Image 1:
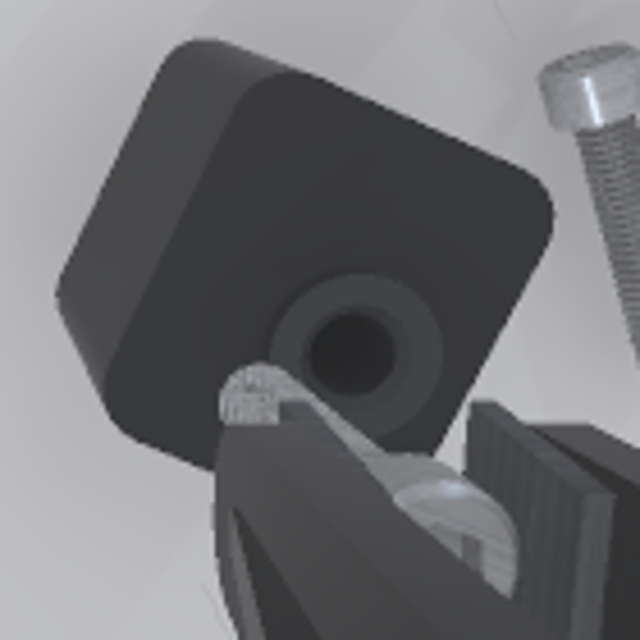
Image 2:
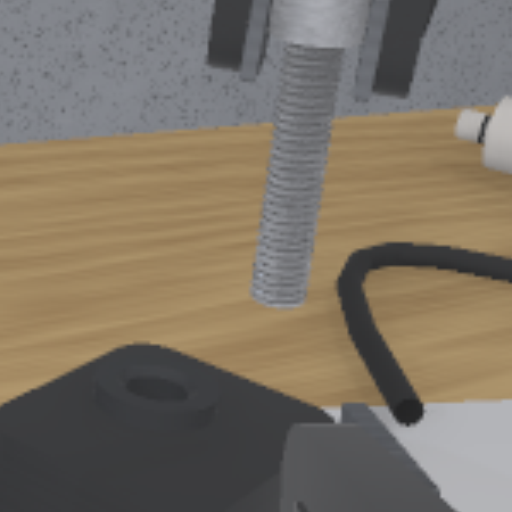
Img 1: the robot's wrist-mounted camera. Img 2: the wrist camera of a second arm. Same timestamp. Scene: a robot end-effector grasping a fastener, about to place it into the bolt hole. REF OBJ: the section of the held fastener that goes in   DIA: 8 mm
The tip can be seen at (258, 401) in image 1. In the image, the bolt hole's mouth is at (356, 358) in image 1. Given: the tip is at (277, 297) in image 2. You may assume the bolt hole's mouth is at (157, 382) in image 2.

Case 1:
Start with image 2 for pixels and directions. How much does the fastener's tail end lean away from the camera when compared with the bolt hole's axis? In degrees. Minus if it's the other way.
-2
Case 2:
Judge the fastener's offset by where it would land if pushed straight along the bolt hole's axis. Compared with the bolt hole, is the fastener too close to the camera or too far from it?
Too close
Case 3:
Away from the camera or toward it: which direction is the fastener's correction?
Away from the camera.
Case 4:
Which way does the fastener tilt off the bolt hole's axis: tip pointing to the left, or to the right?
right
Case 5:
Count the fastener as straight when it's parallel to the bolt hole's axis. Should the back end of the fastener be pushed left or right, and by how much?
Right, 3°
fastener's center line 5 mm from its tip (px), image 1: (273, 415)
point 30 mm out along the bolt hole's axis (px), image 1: (455, 450)
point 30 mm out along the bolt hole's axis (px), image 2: (190, 190)
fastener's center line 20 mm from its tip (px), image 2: (297, 163)
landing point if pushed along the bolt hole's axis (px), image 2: (256, 404)
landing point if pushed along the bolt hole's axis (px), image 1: (220, 354)
